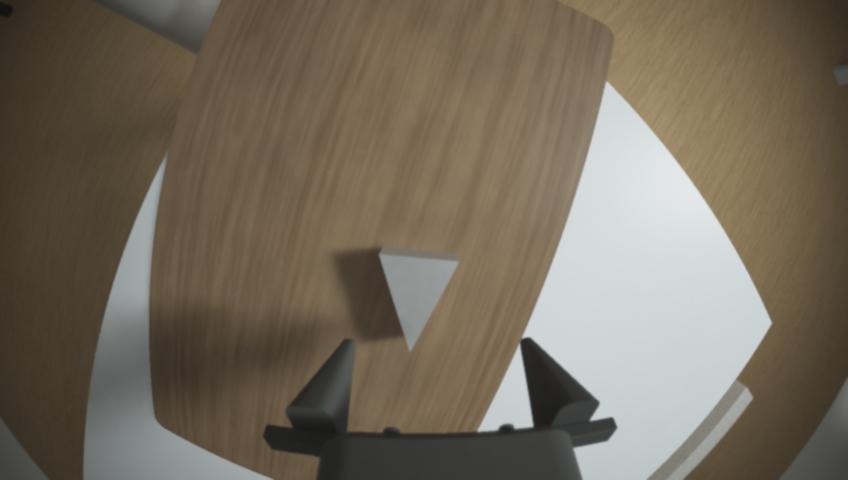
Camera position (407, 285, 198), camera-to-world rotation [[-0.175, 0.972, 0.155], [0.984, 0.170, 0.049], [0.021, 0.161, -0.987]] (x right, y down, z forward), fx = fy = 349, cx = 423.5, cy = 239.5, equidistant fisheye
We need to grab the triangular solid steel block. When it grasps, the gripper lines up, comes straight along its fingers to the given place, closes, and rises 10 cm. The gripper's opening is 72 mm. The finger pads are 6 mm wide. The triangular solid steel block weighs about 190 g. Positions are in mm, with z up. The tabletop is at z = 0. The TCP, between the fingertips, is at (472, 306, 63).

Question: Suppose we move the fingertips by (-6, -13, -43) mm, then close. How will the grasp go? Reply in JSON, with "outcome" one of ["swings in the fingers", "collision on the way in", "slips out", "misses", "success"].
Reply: {"outcome": "success"}

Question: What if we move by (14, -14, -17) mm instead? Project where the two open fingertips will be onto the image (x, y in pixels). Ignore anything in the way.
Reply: (329, 346) and (476, 348)

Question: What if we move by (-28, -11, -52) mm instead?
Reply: (357, 252) and (487, 253)

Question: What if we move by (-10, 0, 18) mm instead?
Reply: (350, 342) and (539, 340)

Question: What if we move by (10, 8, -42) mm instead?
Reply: (379, 327) and (507, 326)
